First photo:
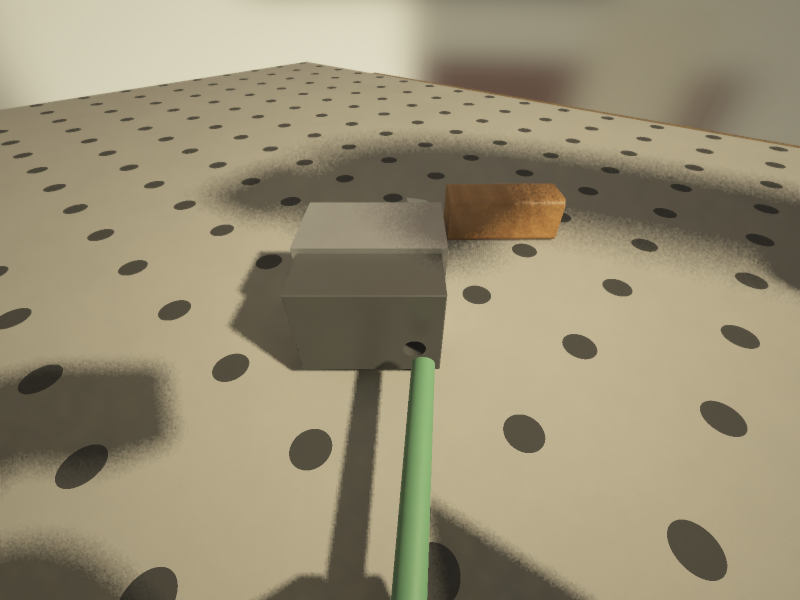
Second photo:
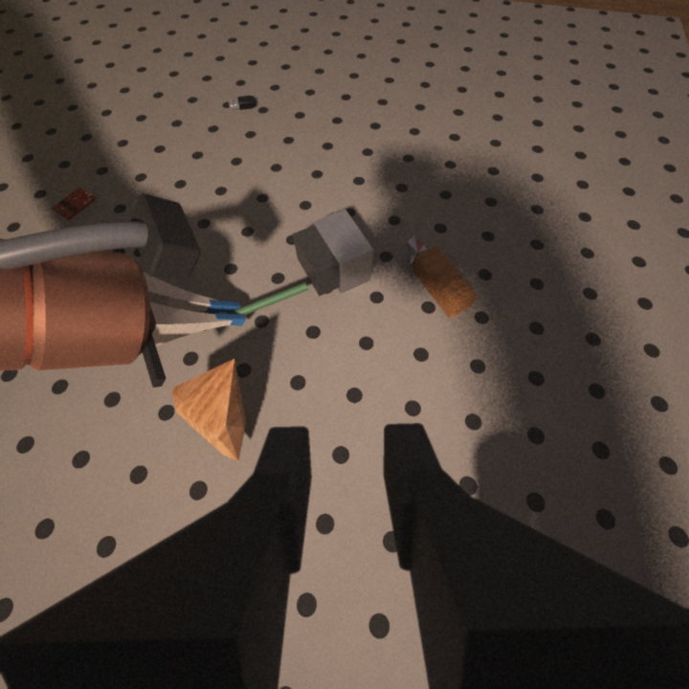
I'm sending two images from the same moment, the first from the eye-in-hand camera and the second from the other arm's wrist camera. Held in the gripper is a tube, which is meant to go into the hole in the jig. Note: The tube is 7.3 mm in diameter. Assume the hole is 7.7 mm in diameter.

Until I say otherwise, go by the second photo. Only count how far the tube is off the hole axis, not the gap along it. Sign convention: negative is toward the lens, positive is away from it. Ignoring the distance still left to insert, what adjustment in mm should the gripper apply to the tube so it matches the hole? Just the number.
3
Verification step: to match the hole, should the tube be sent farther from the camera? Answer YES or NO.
YES
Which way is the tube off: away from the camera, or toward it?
toward
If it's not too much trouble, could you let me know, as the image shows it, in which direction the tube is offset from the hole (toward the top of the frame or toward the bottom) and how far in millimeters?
Toward the bottom of the frame, 1 mm
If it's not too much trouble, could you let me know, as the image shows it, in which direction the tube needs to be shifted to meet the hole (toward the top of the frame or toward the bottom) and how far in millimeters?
Toward the top of the frame, 1 mm
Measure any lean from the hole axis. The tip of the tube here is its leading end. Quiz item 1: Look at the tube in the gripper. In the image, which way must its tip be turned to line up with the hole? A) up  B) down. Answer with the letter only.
A
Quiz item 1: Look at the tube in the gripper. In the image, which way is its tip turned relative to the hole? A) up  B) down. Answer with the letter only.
B
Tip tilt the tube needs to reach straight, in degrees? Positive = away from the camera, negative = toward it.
+6°
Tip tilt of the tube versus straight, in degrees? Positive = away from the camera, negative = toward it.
-6°
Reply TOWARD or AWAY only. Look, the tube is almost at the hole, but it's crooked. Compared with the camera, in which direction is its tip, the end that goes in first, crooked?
TOWARD
